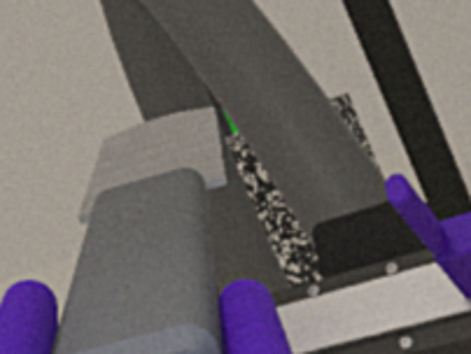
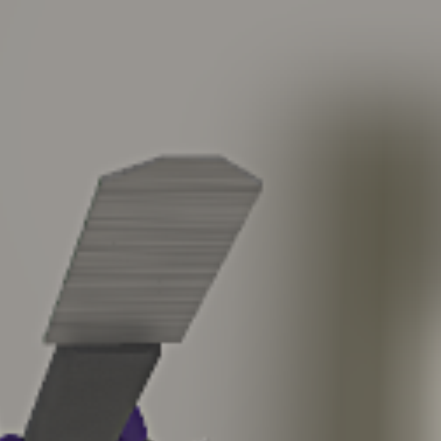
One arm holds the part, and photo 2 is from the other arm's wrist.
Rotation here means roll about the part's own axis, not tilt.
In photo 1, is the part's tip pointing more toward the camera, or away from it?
away

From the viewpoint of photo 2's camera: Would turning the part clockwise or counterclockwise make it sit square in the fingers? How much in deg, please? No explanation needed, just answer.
counterclockwise, 17 deg
